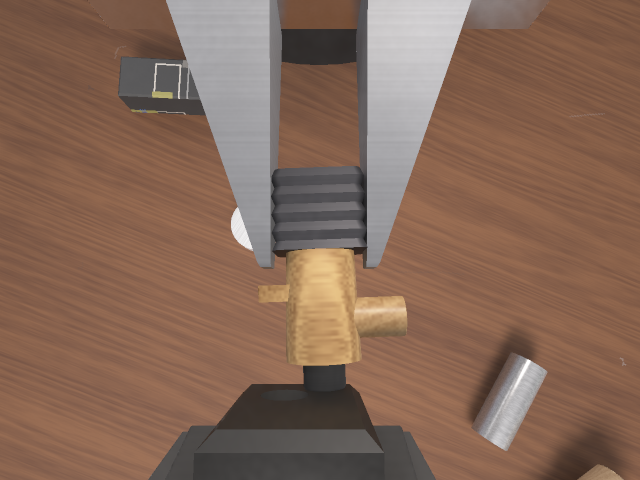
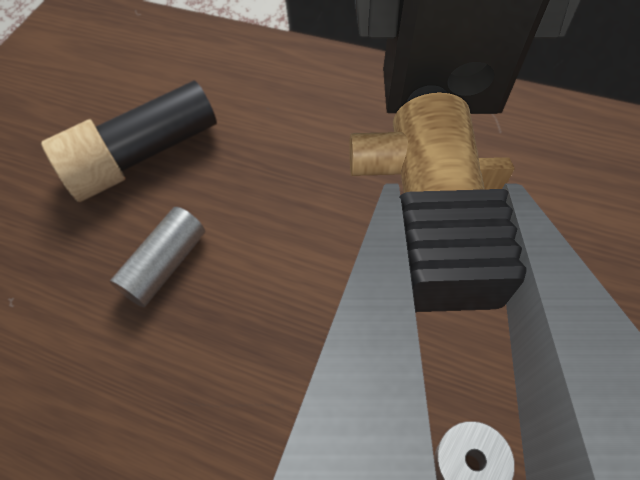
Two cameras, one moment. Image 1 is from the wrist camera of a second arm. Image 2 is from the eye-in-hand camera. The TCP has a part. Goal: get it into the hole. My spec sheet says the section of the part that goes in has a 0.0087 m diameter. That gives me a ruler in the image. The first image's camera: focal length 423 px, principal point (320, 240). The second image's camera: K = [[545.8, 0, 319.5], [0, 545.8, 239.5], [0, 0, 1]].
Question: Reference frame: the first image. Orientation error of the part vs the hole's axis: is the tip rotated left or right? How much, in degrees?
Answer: Right, 2.1°

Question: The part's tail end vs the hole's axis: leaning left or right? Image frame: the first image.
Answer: Left

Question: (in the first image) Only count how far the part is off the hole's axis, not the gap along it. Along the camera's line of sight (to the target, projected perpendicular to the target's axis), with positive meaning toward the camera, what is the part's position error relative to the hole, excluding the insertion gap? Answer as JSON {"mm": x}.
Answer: {"mm": -5.1}

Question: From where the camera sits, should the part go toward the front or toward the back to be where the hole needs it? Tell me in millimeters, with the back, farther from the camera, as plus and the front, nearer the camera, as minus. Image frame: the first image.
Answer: -5.1 mm

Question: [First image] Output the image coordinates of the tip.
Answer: (324, 387)

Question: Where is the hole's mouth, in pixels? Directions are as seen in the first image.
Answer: (284, 394)

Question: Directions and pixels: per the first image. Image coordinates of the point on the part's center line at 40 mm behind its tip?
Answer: (317, 195)

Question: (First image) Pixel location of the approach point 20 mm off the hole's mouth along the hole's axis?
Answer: (285, 289)

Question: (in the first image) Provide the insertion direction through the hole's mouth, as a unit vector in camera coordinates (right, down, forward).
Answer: [0.00, 0.99, -0.13]

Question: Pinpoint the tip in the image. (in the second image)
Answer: (427, 99)

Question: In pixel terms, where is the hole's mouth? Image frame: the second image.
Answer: (470, 79)

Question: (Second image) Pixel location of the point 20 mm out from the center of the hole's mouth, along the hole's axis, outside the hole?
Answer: (485, 159)

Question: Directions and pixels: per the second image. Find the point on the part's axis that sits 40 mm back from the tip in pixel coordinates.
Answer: (457, 273)

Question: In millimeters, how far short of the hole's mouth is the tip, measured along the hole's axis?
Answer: 0.3 mm

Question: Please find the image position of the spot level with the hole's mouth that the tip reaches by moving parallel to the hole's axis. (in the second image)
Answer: (427, 98)

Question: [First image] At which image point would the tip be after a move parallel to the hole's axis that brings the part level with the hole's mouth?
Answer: (324, 388)
